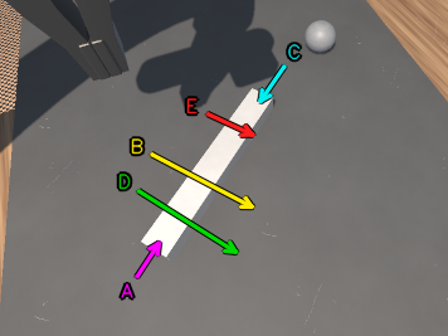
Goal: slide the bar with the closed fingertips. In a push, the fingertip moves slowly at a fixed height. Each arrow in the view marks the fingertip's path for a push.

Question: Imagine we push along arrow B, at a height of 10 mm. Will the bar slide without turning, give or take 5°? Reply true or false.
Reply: false
